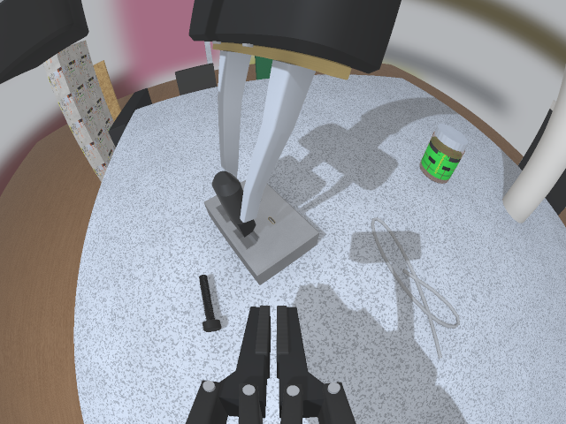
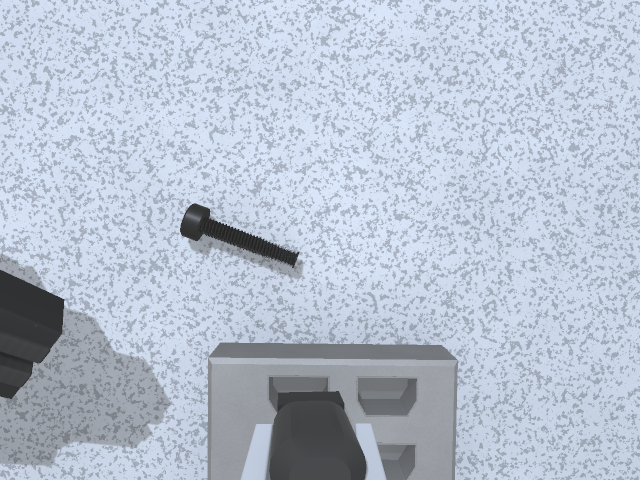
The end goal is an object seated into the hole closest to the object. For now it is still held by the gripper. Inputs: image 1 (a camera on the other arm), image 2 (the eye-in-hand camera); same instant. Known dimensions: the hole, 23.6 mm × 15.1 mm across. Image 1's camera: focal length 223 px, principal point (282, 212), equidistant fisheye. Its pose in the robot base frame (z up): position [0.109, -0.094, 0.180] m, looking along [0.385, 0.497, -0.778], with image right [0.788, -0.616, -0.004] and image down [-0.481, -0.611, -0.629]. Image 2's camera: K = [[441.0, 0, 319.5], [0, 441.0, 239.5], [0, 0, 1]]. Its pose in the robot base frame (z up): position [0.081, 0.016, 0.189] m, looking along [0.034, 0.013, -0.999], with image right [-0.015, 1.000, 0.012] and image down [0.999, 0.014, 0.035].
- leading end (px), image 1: (244, 224)
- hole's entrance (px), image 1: (247, 235)
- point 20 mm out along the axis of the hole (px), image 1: (243, 222)
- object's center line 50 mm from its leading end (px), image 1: (225, 183)
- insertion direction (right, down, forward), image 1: [0.00, 0.63, 0.78]
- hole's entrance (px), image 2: (298, 395)
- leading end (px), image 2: (308, 411)
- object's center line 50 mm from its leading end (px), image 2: (318, 468)
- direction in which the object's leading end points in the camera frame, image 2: [-0.08, 0.08, 0.99]
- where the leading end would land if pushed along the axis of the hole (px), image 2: (309, 400)
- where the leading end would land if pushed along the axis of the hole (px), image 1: (246, 231)
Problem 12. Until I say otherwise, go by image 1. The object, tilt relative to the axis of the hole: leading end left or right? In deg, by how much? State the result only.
right, 8 degrees
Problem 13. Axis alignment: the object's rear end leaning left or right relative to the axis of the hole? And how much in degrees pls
left, 8 degrees
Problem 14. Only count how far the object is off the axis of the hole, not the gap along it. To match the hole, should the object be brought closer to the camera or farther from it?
Closer
